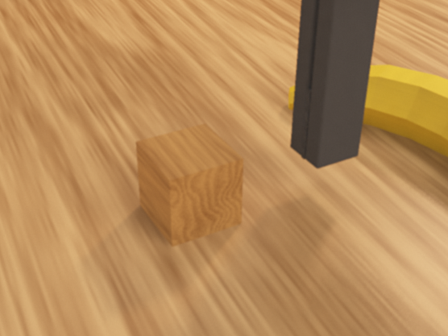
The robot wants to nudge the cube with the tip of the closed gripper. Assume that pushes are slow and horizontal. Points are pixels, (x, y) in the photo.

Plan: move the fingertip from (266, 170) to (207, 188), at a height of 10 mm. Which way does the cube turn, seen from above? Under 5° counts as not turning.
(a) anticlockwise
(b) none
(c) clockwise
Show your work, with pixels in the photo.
In the photo, it goes mostly left.
The center of mass is at (189, 183). Projected to the push's height, it's at (189, 194).
The push's line passes through the center of mass.
Pushing left, through the center of mass, slides it with almost no turn.
Answer: b
